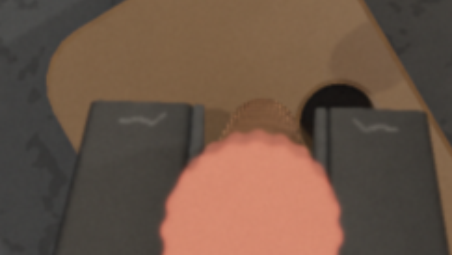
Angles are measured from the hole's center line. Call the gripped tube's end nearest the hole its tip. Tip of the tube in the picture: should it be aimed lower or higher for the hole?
higher
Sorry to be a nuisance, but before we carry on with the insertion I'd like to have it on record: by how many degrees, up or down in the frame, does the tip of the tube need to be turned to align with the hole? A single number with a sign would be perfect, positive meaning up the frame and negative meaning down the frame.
+4°
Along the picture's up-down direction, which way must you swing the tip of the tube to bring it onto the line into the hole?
Upward
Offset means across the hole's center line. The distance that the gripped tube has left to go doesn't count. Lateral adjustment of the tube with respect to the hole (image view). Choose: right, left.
Right
